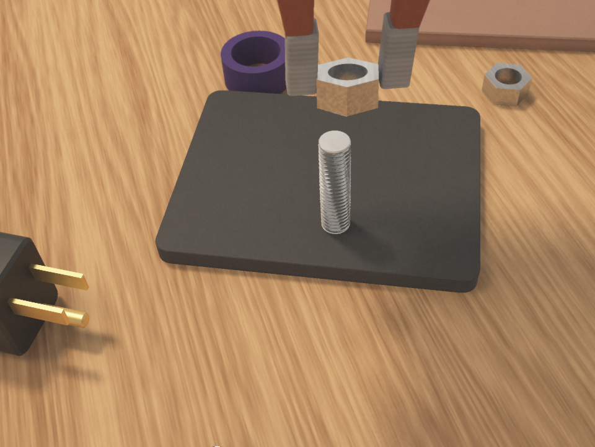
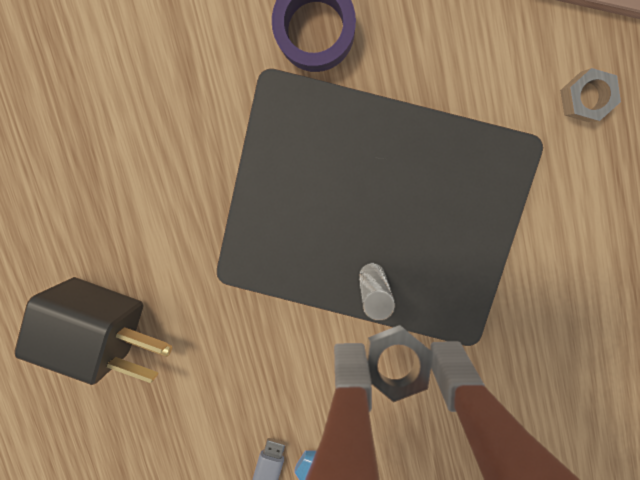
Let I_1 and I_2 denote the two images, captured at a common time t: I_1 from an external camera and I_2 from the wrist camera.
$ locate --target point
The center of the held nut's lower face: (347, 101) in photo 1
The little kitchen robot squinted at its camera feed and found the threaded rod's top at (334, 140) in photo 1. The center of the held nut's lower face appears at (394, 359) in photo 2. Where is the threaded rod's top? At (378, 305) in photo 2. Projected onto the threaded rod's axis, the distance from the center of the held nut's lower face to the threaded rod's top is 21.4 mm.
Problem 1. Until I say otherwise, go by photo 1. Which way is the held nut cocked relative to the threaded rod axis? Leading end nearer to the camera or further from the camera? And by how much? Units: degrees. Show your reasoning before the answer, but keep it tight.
Leading end at (347, 101)
10 mm back along its center line: (347, 66)
If it were straight, that would be at (348, 71)
The difference has a component of 5.6 px further from the camera
At about 2.4 px/mm, that's 5.6 / 2.4 = 2.3 mm
Its tail end leans asin(2.3 / 10) = 13° that way, so its leading end points nearer to the camera
Answer: nearer, 13°
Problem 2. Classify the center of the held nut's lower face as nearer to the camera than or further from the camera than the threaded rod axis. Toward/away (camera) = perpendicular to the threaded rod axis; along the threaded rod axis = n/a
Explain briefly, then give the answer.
Photo 1: leading end at (347, 101), threaded rod at (334, 140)
Photo 2: leading end at (394, 359), threaded rod at (378, 305)
Let g be the gap along the axis, d the offset away from photo 1's camera, and s the offset to the right in photo 1
s ≈ 3.8 mm
In photo 1 it looks 10.5 mm out along the axis: 0.73 g + 0.68 d - 0.01 s = 10.5
In photo 2 it looks 14.8 mm out along the axis: 0.31 g - 0.89 d + 0.33 s = 14.8
Solving: g = 21.6 mm, d = -7.7 mm
Answer: nearer
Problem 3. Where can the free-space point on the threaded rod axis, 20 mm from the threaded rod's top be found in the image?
(333, 87)
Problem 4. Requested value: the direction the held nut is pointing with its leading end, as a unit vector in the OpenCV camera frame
[0.04, 0.81, 0.58]
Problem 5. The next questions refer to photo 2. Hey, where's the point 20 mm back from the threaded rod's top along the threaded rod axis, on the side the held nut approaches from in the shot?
(384, 328)
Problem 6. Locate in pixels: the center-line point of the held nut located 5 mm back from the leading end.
(397, 362)
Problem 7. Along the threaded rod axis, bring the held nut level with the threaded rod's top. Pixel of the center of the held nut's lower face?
(387, 330)
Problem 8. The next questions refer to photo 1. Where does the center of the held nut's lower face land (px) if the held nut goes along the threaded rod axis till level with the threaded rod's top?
(347, 158)
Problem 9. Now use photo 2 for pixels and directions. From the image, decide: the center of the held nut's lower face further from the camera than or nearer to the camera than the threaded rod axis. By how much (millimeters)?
further, 8.5 mm
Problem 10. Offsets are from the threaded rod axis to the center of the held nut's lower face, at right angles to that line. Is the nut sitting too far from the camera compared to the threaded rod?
Yes
